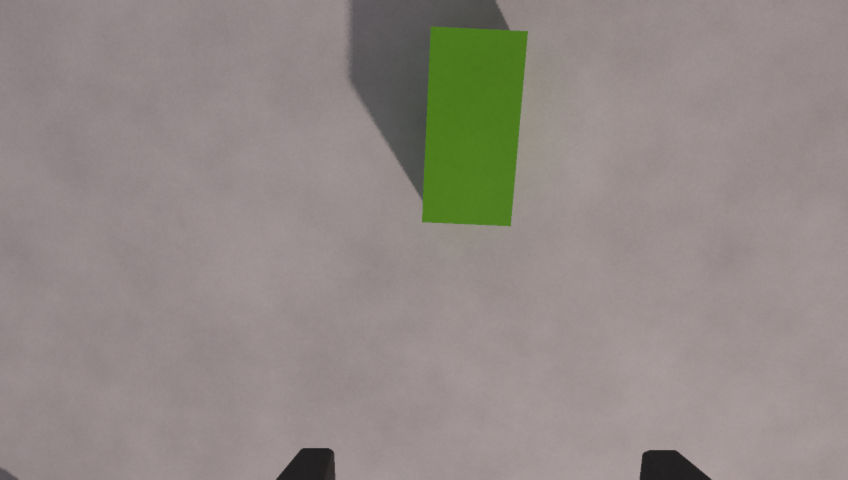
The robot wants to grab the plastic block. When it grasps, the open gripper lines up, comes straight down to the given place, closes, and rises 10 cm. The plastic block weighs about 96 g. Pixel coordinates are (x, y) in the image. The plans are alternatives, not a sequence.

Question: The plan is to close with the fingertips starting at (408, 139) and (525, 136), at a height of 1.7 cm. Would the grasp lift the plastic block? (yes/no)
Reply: yes

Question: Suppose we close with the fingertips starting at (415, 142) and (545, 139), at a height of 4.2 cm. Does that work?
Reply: No.

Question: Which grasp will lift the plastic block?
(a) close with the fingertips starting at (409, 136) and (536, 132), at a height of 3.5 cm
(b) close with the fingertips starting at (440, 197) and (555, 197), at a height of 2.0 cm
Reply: (a)

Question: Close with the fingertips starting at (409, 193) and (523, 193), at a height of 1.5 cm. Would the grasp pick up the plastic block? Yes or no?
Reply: Yes

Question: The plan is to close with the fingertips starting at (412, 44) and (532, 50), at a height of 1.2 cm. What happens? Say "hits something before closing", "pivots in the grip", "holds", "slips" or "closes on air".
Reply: holds

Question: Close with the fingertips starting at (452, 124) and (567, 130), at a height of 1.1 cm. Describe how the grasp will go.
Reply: A finger hits the plastic block on the way in.

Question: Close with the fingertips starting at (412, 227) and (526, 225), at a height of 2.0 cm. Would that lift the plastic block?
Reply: No
